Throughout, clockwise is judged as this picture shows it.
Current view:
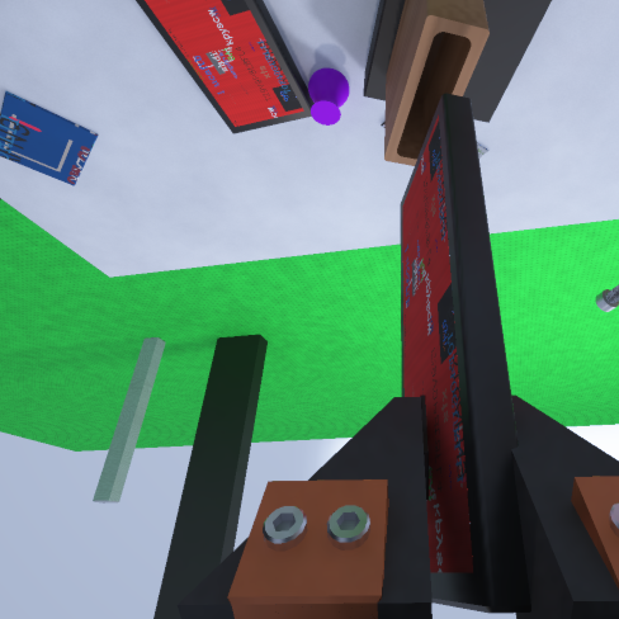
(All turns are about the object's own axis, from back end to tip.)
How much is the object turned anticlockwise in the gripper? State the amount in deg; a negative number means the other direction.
-16
